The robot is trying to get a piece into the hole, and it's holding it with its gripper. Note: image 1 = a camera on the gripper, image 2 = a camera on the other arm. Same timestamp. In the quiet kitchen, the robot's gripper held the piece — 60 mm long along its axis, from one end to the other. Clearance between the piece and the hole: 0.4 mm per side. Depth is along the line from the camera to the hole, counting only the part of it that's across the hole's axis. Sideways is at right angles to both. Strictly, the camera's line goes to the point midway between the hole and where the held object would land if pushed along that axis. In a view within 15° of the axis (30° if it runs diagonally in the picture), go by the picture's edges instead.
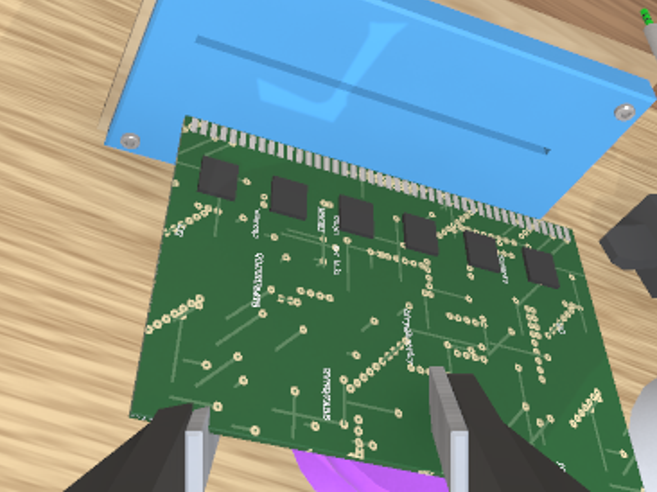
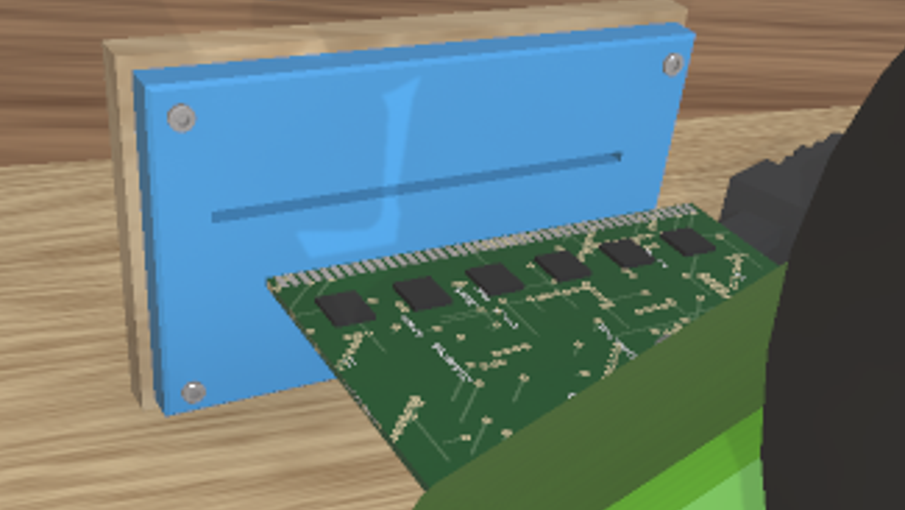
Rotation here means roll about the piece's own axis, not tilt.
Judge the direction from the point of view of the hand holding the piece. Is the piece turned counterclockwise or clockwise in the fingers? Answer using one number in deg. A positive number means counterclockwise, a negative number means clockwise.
-24
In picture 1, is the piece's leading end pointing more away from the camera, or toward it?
Away
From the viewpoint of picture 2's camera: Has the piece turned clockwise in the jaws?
Yes
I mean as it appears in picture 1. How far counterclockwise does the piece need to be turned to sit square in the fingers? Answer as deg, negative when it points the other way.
24
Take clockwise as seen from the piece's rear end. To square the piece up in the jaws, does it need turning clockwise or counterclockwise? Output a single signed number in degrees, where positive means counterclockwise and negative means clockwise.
24
